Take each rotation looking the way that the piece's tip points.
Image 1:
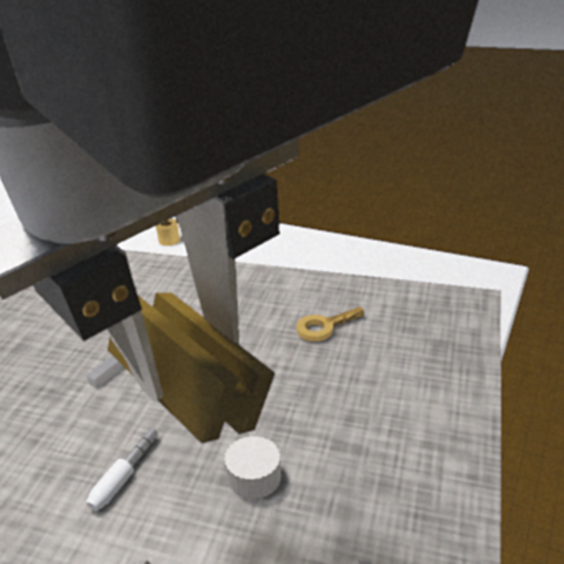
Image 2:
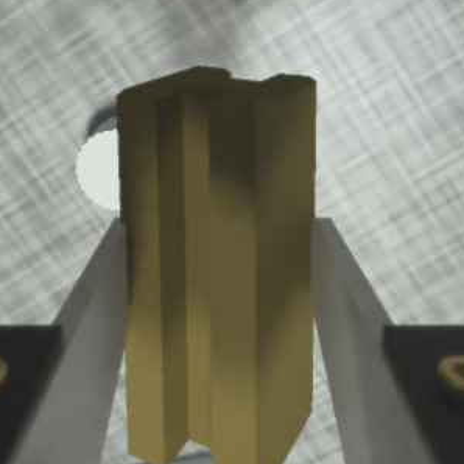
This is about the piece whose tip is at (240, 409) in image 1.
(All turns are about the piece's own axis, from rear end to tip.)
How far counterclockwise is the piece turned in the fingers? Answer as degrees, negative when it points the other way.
29
